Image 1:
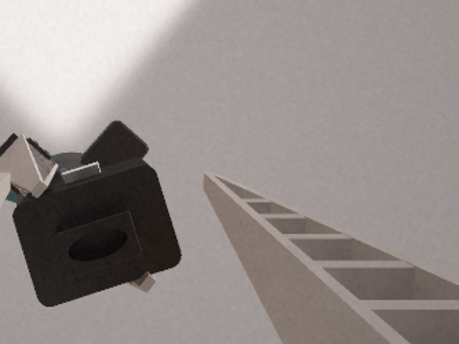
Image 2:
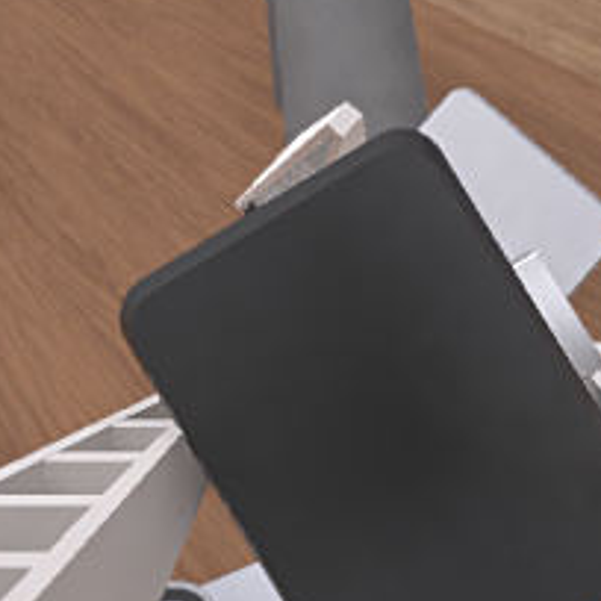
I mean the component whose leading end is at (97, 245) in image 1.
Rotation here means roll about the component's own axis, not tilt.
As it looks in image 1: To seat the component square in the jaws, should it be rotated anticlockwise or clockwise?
Anticlockwise
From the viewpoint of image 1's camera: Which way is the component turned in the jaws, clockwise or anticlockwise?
Clockwise
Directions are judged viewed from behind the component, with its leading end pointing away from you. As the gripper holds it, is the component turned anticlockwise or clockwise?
Anticlockwise
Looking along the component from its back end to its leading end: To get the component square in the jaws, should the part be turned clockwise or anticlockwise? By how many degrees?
31 degrees clockwise
